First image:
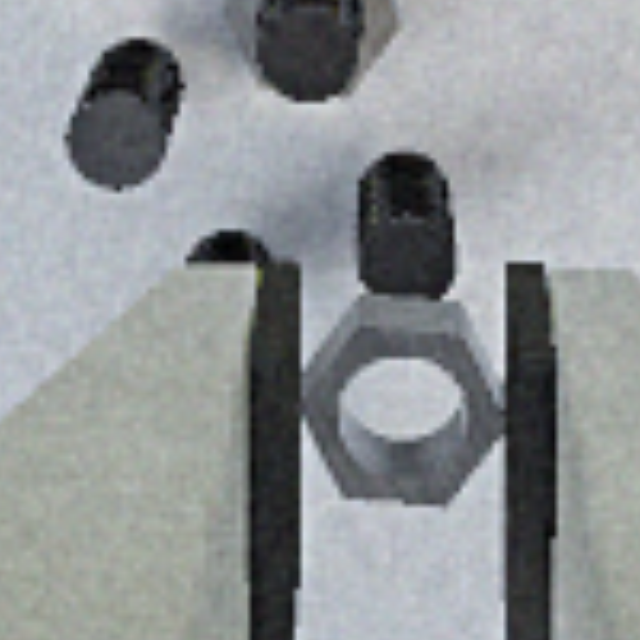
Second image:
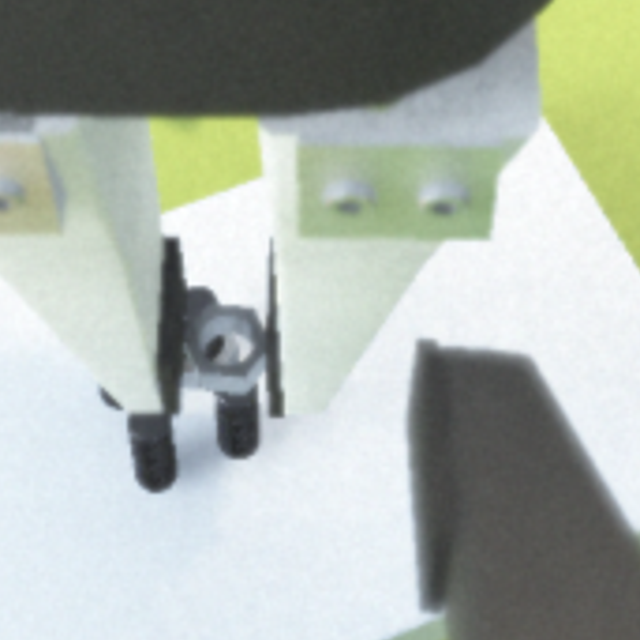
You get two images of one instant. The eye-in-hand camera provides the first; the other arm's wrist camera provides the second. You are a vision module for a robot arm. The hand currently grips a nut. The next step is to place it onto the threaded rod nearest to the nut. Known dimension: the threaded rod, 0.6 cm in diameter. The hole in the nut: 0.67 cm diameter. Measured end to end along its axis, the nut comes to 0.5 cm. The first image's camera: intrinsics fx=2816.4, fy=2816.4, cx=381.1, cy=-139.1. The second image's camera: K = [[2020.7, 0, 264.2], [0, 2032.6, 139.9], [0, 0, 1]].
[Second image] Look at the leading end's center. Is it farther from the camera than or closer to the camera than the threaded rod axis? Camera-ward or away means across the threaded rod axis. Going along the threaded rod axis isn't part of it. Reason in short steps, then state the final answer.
The second image: leading end at (229, 357), threaded rod at (236, 386)
The first image: leading end at (402, 380), threaded rod at (407, 265)
Let g be the gap along the axis, d the offset away from the second image's camera, and s the offset to the right in the second image
s ≈ -0.7 mm
In the second image it looks 3.6 mm out along the axis: 0.47 g + 0.88 d = 3.6
In the first image it looks 6.1 mm out along the axis: 0.28 g - 0.96 d - 0.04 s = 6.1
Solving: g = 12.6 mm, d = -2.6 mm
Final answer: Closer
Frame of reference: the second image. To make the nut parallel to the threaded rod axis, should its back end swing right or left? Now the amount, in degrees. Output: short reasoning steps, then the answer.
Leading end at (229, 357)
10 mm back along its center line: (225, 322)
If it were straight, that would be at (226, 317)
The difference has a component of 1.6 px left
At about 8.24 px/mm, that's 1.6 / 8.24 = 0.2 mm
Its back end leans asin(0.2 / 10) = 1° that way, so its leading end points right
Final answer: 1 degree right
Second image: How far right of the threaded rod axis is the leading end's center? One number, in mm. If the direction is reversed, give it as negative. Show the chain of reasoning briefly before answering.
Leading end at (229, 357), threaded rod at (236, 386)
Gap along the axis ≈ 12.6 mm
Pushed straight on, it lands at (231, 404)
Its miss has a component of 5.2 px left
Scale that way ≈ 7.64 px/mm
Offset = 5.2 / 7.64 = 0.7 mm
Final answer: -0.7
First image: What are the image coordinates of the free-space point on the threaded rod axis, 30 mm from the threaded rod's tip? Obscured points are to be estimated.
(417, 445)
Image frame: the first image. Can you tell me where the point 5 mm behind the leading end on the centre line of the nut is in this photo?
(402, 416)
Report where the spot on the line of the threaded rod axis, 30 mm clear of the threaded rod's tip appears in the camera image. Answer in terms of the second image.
(229, 266)
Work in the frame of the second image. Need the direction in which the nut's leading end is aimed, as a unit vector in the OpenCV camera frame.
[0.03, 0.52, 0.85]
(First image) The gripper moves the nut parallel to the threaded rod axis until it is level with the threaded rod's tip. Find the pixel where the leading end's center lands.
(399, 309)
